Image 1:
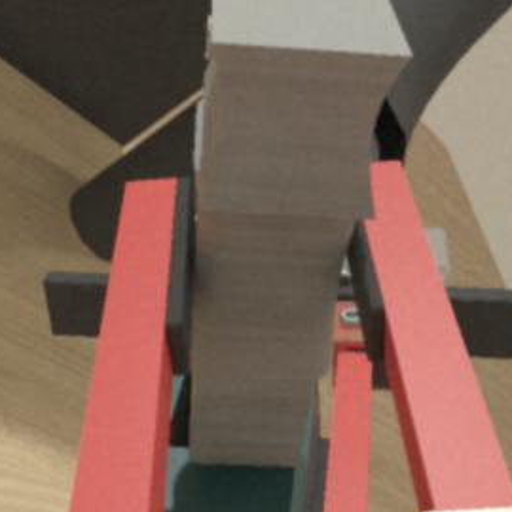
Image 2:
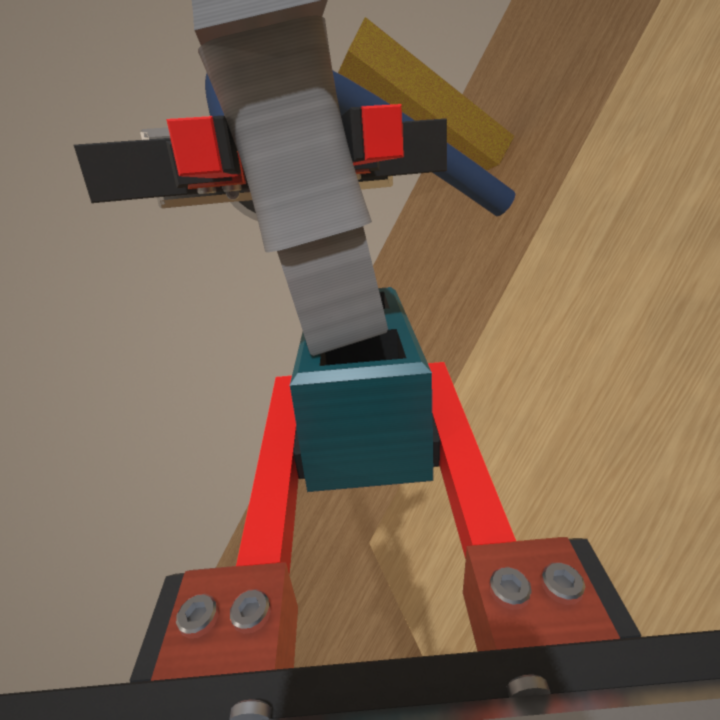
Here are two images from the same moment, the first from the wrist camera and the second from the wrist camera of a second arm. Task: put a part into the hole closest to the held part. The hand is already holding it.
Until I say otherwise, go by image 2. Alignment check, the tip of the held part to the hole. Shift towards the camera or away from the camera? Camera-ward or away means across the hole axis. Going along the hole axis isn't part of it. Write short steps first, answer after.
Image 2: tip at x=343, y=333, hole at x=361, y=345
Image 1: tip at x=242, y=421, hole at x=225, y=407
Let g be the gap along the axis, d the offset away from image 2's camera, and s the offset to the right in image 2
s ≈ -3.9 mm
In image 2 it looks 3.5 mm out along the axis: 0.93 g + 0.38 d + 0.01 s = 3.5
In image 1 it looks -2.7 mm out along the axis: 0.67 g - 0.72 d + 0.19 s = -2.7
Solving: g = 2.0 mm, d = 4.5 mm
So: Towards

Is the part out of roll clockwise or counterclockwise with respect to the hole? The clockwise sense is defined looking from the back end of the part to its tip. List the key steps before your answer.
Across its tip, its midline runs from x=309, y=343 to x=377, y=322
Matched to the hole, that would run from x=309, y=341 to x=378, y=324
So it's rolled about 10° counterclockwise
So: Counterclockwise

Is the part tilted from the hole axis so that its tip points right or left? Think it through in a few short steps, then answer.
Tip at x=343, y=333
50 mm back along its center line: x=277, y=99
If it were straight, that would be at x=318, y=91
The difference has a component of 42.8 px left
At about 5.14 px/mm, that's 42.8 / 5.14 = 8.3 mm
Its back end leans asin(8.3 / 50) = 10° that way, so its tip points right
So: Right

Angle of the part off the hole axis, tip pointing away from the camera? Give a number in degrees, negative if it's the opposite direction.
-1
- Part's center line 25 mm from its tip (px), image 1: x=256, y=317
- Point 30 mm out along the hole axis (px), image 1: x=209, y=278
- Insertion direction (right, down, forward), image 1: [0.08, 0.85, 0.52]
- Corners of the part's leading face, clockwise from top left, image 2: x=306, y=333, x=369, y=313, x=386, y=332, x=313, y=355
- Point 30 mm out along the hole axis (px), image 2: x=349, y=210
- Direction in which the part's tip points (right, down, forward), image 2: [0.25, 0.89, 0.39]
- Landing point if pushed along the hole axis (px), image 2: x=344, y=340
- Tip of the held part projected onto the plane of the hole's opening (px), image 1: x=243, y=429
